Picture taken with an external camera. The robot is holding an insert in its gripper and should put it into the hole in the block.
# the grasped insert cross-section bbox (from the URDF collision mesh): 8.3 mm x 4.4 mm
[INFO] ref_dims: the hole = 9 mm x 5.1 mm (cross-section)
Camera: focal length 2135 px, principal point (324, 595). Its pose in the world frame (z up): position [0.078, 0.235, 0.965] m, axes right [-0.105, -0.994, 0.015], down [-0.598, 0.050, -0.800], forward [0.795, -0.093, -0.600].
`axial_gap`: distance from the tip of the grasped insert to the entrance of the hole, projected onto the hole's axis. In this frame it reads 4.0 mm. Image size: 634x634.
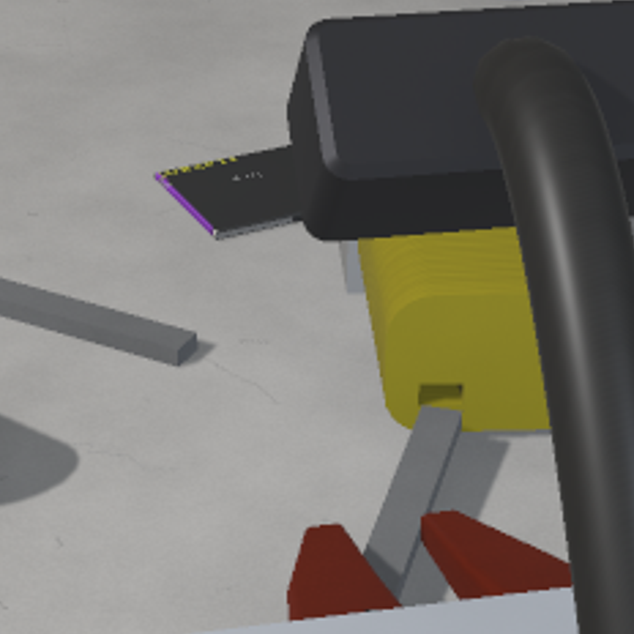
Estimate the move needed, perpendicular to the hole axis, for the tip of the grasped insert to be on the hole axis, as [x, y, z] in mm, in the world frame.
[0.0, -0.1, 2.8]

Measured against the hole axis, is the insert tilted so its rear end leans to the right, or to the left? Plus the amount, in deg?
19 degrees left

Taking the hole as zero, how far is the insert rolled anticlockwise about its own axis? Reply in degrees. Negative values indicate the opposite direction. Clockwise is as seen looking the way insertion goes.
0

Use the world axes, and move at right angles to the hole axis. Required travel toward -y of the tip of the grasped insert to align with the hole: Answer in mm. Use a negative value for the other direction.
0

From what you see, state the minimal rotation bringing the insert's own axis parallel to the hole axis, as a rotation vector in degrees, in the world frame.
[0, 3, 19]

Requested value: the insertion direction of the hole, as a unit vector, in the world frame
[1.00, -0.03, 0.00]

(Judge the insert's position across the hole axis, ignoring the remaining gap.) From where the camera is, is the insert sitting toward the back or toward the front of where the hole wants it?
back

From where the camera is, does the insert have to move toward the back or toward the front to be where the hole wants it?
front

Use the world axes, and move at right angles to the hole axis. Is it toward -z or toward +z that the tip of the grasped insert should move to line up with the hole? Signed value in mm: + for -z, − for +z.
-3

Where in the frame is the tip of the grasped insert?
(441, 417)

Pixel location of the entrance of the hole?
(440, 394)

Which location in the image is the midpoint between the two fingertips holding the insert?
(381, 533)

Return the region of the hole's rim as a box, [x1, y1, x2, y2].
[418, 383, 463, 406]

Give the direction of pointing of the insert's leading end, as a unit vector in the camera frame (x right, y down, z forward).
[0.25, -0.61, 0.75]

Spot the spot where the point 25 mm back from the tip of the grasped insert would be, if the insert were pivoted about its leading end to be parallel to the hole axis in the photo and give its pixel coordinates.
(457, 486)

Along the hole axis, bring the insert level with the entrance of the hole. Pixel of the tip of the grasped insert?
(439, 406)

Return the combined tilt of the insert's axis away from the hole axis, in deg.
19
